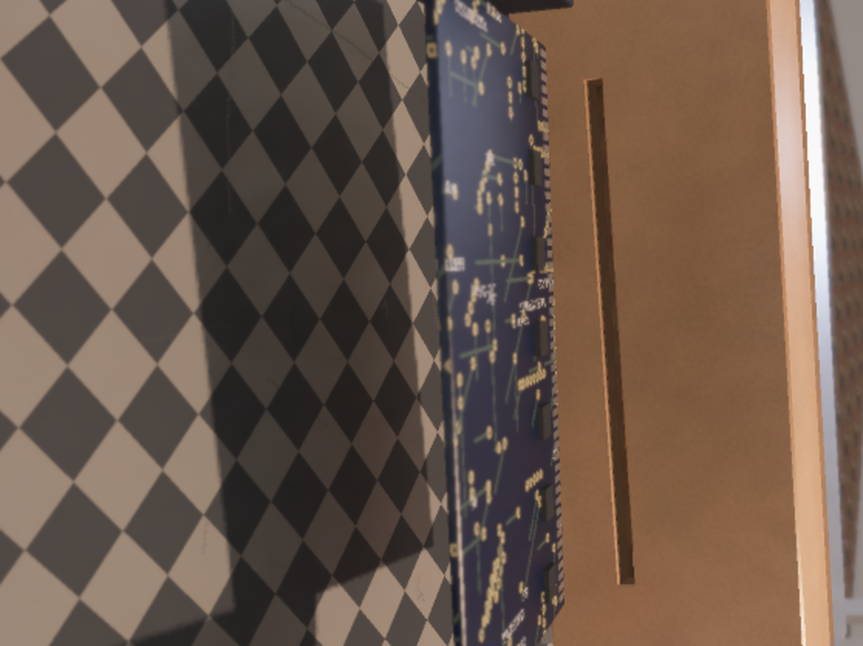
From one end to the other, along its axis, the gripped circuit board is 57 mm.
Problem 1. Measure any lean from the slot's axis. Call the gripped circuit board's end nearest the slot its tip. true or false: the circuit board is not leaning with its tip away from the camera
false
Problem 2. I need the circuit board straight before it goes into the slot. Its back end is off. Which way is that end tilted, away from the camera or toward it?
Toward the camera.
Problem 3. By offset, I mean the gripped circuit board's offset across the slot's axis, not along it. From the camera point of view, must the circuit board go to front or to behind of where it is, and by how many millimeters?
To front, 1.5 mm
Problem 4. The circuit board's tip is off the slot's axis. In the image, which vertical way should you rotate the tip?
Down
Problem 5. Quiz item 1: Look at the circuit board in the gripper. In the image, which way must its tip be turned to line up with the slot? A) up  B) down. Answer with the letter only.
B
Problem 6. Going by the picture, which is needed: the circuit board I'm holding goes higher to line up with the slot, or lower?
lower
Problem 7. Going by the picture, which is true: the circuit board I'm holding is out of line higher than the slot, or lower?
higher
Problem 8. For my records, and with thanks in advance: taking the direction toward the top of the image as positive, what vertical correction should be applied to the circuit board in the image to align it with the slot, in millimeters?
-1.4 mm
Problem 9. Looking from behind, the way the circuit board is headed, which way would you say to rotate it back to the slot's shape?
Counterclockwise.
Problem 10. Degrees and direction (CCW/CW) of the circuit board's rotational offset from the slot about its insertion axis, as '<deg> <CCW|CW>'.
3 CW
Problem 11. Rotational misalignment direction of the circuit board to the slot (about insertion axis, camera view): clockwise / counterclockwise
clockwise
